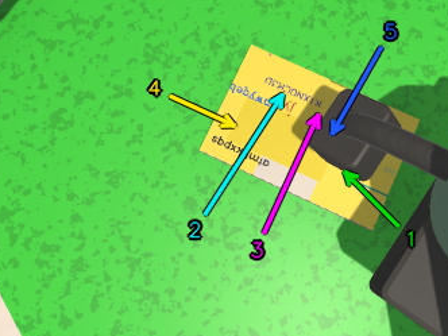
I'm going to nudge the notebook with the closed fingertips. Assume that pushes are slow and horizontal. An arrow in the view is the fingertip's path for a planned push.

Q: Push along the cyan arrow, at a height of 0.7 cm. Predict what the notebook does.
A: It slides, and turns clockwise by about 40° (seen from above).

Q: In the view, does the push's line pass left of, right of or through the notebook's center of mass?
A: Left of it

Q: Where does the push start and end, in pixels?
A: From (205, 213) to (281, 95)
